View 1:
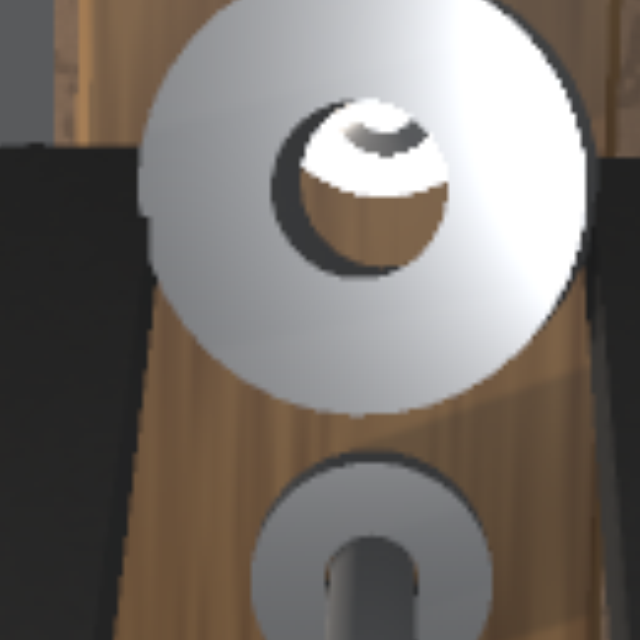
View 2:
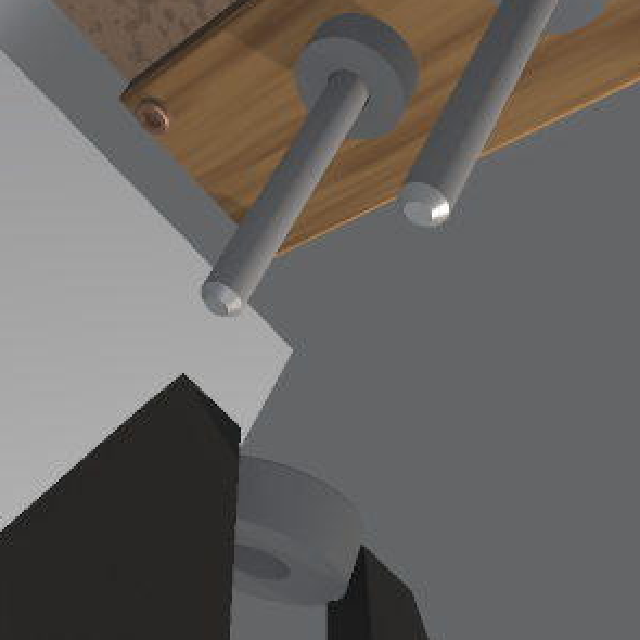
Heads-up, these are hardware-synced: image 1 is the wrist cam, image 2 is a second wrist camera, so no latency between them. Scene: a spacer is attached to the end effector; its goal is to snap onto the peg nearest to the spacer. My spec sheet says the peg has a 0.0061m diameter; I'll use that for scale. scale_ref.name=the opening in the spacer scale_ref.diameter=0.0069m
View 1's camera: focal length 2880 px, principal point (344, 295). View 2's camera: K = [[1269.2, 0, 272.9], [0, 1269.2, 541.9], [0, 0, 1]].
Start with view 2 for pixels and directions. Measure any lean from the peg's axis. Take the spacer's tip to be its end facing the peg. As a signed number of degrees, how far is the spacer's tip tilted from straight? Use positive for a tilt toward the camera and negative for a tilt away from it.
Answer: +6°
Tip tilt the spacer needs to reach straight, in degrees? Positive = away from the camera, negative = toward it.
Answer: +6°
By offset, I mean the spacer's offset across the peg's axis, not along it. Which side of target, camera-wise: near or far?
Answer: Near.
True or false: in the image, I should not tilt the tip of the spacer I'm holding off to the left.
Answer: True
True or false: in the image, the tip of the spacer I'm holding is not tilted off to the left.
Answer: False
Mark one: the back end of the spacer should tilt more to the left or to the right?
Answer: left
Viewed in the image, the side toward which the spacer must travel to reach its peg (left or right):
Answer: Left
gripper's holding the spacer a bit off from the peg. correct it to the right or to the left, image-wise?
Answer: to the left
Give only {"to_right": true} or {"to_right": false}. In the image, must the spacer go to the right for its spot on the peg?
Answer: {"to_right": false}
